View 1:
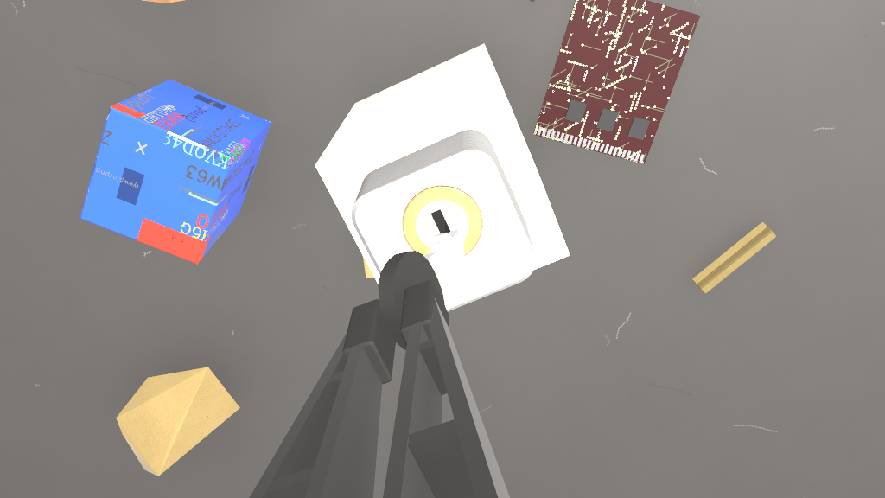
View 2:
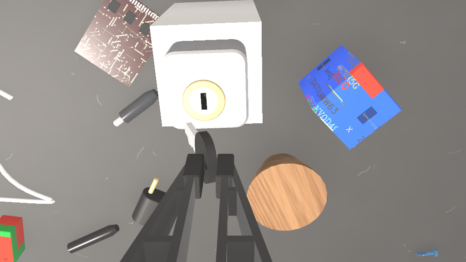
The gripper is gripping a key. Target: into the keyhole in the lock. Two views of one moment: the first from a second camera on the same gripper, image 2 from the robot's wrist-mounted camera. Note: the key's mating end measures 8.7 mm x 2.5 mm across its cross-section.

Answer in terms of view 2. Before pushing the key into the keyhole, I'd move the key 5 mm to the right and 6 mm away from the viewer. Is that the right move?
Not yet. That move goes the wrong way. Swing the key's tail end 19° to the left and 6° away from the viewer, pivoting on its leading end. Roll it 2° anticlockwise, as seen from its tail end. Shift the key 5 mm to the right and 6 mm toward the viewer. Then push it straight in.
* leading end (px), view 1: (457, 234)
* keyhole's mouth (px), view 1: (442, 225)
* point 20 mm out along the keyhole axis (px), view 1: (441, 252)
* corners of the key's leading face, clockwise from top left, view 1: (450, 231), (459, 229), (463, 238), (454, 240)
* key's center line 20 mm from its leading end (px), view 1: (428, 277)
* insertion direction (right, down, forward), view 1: [0.01, -0.38, 0.93]
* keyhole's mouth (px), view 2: (203, 101)
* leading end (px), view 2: (187, 129)
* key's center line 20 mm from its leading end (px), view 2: (199, 147)
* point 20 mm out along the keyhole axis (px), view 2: (200, 116)
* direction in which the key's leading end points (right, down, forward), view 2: [-0.34, -0.39, 0.86]
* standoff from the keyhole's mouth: 24 mm
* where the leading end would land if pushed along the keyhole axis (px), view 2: (192, 109)
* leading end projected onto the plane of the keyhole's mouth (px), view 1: (456, 203)
